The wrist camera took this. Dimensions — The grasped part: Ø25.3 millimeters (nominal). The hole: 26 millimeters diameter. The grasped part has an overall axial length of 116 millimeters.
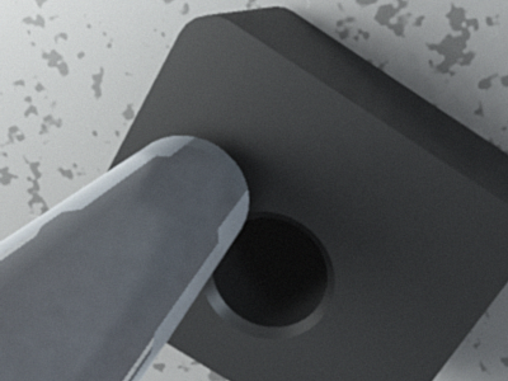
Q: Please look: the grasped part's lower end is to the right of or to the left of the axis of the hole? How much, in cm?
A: Left, 1.41 cm
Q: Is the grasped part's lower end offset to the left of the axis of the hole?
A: Yes
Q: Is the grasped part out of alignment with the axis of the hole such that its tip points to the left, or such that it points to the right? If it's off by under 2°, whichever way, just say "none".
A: Left
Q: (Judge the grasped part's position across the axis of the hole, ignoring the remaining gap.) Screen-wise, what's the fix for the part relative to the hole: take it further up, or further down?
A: Take it further down on the screen.
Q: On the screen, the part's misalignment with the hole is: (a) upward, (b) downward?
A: (a) upward
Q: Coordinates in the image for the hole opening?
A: (267, 277)
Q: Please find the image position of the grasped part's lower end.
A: (188, 195)
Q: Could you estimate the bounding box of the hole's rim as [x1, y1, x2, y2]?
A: [209, 220, 325, 331]
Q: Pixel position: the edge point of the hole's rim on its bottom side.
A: (270, 331)
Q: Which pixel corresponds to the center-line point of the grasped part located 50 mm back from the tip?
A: (94, 289)
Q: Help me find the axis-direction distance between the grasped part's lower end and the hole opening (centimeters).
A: 0.51 cm
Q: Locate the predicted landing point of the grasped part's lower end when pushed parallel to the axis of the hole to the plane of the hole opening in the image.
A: (196, 188)
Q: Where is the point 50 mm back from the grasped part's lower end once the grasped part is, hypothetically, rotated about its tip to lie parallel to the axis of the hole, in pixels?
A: (64, 287)
